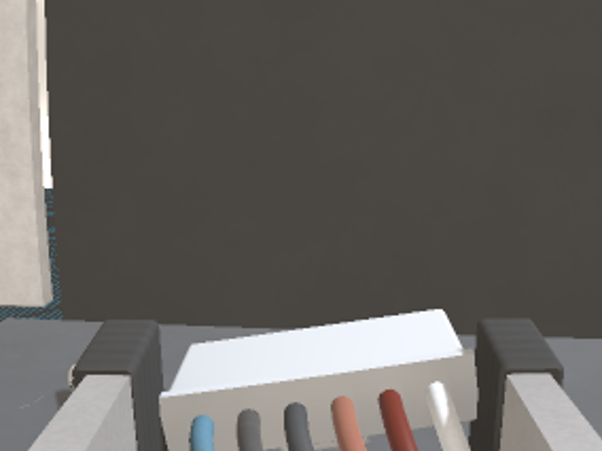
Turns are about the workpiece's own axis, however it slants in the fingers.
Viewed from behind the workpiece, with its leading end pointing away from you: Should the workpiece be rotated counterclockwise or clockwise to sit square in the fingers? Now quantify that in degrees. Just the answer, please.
8.5° clockwise
